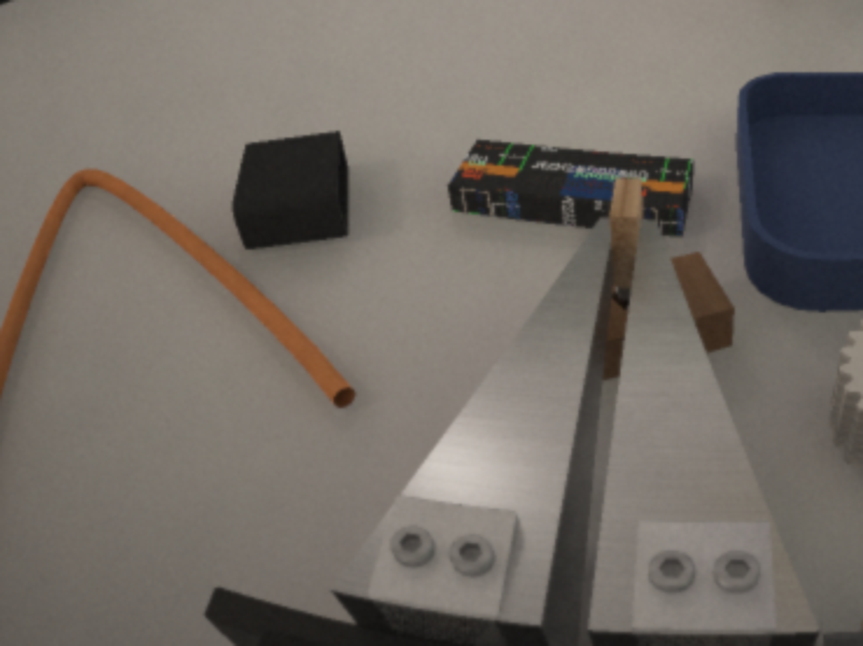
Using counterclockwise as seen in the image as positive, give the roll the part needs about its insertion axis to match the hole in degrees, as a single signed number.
22
